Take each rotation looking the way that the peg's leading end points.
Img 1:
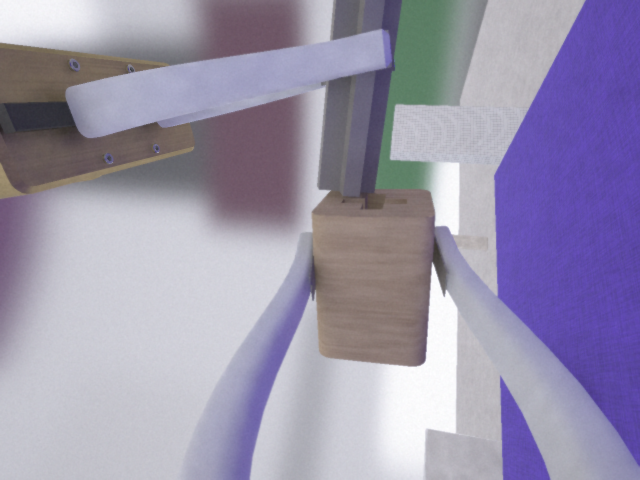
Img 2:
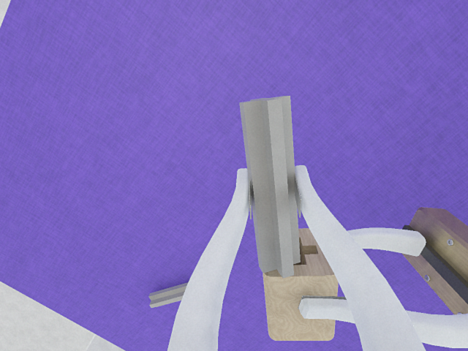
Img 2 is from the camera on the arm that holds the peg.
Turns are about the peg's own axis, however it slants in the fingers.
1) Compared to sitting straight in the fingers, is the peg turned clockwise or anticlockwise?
Anticlockwise
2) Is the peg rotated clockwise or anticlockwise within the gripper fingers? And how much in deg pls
Anticlockwise, 20°
